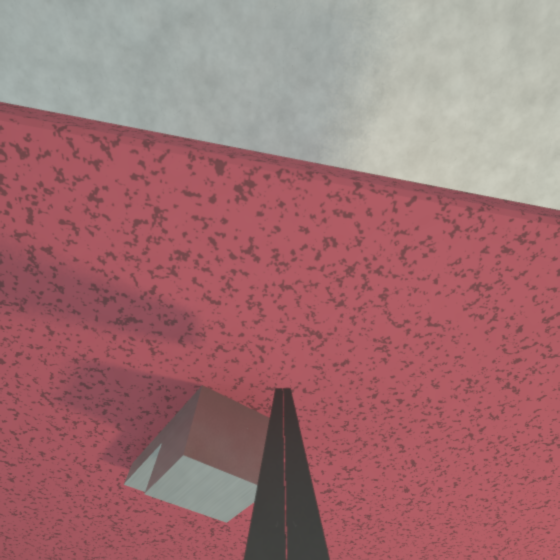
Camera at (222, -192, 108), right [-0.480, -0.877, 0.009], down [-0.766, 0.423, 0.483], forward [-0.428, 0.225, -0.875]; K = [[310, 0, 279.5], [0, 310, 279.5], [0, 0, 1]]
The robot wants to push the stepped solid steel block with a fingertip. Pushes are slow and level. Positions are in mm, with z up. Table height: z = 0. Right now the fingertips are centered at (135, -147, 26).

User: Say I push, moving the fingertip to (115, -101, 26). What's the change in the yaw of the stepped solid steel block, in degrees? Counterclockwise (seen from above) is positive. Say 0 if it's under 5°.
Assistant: 0

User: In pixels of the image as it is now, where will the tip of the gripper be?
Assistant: (213, 462)

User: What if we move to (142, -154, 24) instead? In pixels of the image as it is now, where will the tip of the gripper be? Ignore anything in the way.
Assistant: (290, 380)

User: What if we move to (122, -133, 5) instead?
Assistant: (269, 390)

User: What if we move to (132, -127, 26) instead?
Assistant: (242, 422)

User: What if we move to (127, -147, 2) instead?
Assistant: (290, 368)

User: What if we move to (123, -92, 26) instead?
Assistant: (187, 459)

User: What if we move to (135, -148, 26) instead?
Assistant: (285, 399)
